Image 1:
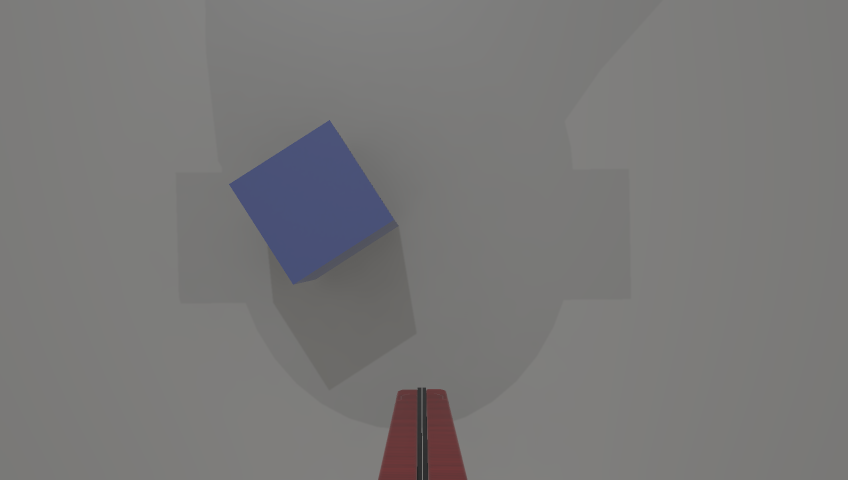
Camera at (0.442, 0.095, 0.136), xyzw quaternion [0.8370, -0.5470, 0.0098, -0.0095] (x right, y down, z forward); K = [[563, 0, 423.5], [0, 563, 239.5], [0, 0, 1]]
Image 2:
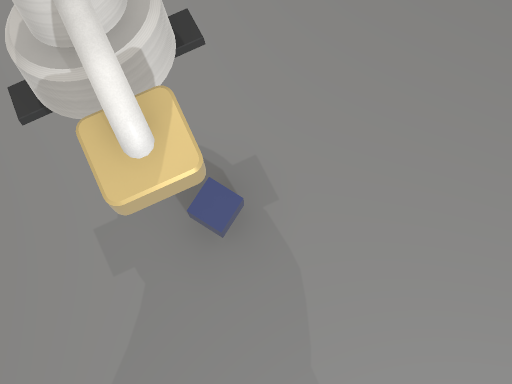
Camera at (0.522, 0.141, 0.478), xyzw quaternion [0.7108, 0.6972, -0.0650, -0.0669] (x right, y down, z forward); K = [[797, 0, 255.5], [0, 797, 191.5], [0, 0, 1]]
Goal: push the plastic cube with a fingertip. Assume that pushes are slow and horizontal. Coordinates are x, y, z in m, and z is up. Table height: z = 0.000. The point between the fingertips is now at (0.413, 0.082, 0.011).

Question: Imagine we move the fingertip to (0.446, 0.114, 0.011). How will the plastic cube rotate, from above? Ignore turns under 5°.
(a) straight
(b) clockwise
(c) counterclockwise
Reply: c

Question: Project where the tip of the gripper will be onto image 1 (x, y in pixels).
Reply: (349, 205)

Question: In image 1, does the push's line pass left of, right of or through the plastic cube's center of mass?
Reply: Right of it

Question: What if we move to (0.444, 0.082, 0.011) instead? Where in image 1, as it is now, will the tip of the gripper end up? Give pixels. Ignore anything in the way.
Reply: (477, 269)
